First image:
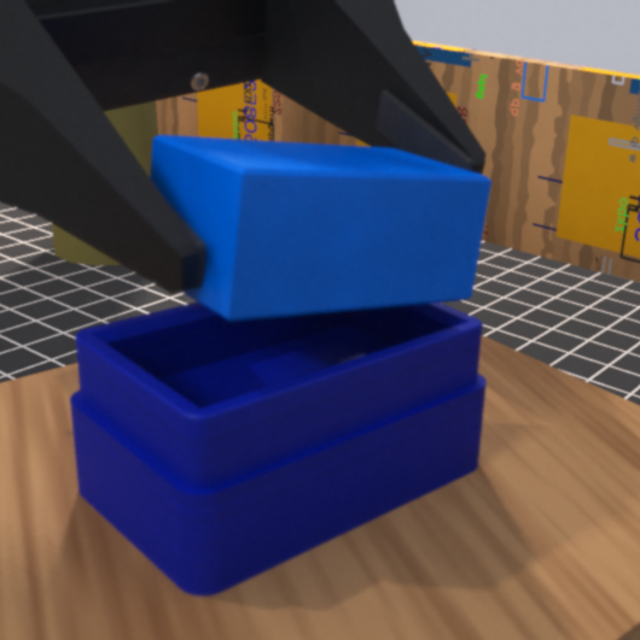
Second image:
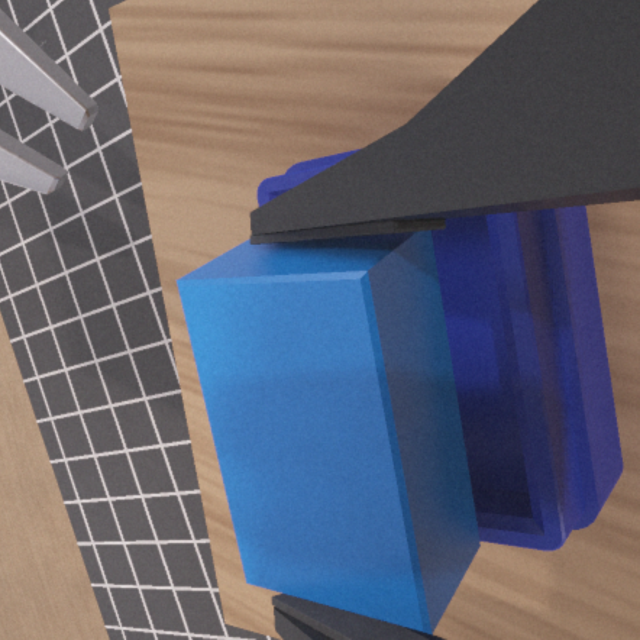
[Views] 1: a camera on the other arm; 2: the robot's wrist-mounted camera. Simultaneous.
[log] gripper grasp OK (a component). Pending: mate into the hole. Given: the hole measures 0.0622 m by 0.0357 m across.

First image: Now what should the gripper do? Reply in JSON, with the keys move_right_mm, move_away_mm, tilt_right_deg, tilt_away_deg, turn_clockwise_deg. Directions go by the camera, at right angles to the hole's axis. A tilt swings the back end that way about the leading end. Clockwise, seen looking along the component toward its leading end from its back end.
{"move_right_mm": -5.1, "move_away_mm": -0.2, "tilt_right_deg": -6, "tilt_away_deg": -5, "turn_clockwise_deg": -3}
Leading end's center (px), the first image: (315, 287)
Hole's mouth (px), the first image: (289, 326)
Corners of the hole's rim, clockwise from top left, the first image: (104, 333), (350, 273), (457, 320), (203, 401)
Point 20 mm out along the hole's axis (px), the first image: (289, 233)
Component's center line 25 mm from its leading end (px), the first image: (330, 164)
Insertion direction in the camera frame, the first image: [-0.07, 0.92, 0.39]
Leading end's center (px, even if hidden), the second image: (362, 384)
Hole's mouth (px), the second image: (394, 349)
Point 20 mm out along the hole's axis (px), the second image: (346, 378)
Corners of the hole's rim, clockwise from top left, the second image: (279, 200), (473, 164), (529, 523), (331, 497)
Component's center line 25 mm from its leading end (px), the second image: (300, 447)
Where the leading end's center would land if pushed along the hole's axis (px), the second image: (382, 371)
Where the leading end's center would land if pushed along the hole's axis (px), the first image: (314, 326)
